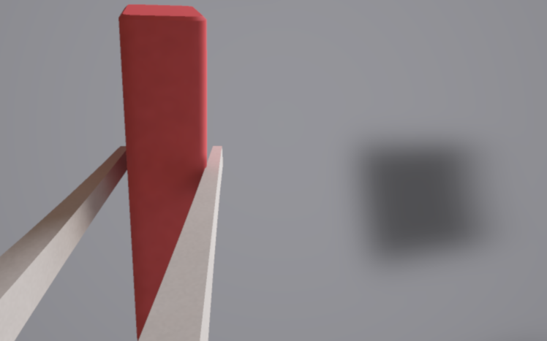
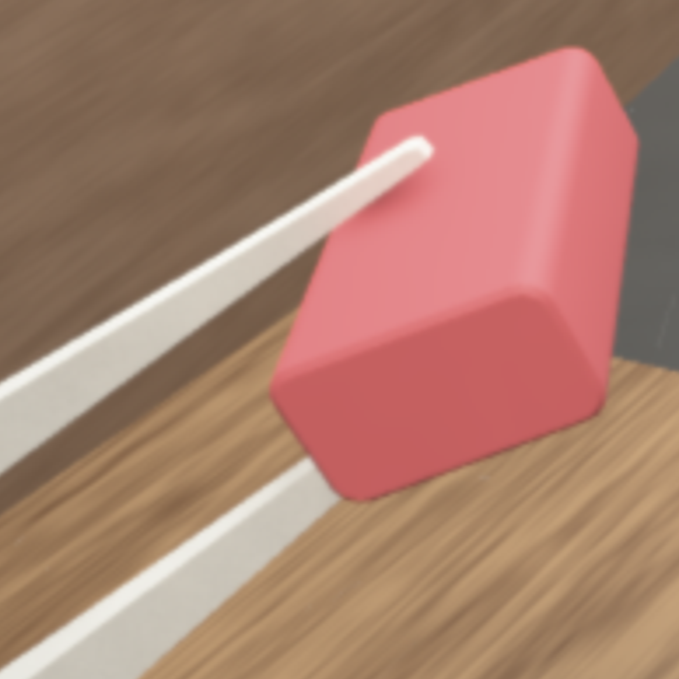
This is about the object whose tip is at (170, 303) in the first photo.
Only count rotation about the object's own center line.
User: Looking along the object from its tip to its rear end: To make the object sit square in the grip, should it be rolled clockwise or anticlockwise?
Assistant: anticlockwise
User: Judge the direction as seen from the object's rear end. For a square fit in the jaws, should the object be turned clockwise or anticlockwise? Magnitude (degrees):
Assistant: clockwise, 14.9 degrees
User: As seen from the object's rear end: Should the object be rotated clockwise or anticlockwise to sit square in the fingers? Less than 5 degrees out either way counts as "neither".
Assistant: clockwise
